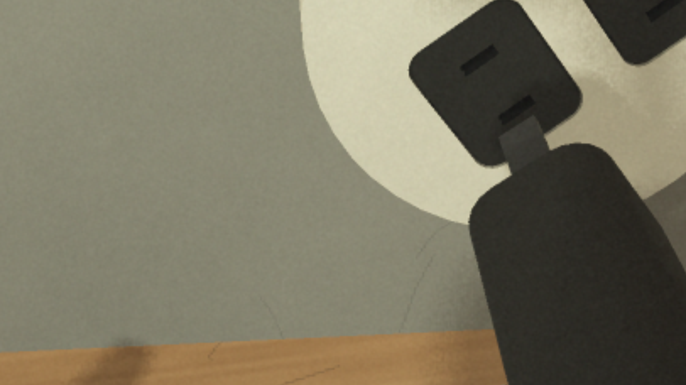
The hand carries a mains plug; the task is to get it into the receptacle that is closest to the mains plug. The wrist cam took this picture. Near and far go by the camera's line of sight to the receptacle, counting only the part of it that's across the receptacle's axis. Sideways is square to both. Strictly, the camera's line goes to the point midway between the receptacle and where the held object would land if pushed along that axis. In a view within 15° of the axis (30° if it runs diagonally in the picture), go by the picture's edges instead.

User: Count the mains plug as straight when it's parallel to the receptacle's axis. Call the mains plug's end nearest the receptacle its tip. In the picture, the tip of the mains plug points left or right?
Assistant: right
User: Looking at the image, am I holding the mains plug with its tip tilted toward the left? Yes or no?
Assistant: No
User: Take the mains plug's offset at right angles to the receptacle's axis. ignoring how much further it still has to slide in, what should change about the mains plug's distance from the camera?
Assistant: make it farther
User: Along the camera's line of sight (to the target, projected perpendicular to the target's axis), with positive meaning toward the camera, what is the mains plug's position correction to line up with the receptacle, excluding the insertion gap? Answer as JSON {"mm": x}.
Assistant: {"mm": -0.9}
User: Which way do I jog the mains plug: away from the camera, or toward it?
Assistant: away
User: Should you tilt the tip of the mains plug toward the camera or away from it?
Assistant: away
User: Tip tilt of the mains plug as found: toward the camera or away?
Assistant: As found, the tip is tilted 4° toward the camera.
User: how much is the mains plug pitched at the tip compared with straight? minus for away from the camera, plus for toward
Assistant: +4°
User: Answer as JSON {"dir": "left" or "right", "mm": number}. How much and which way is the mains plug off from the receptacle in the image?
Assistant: {"dir": "right", "mm": 0.9}
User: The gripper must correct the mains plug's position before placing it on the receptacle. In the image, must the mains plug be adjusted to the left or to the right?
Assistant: To the left
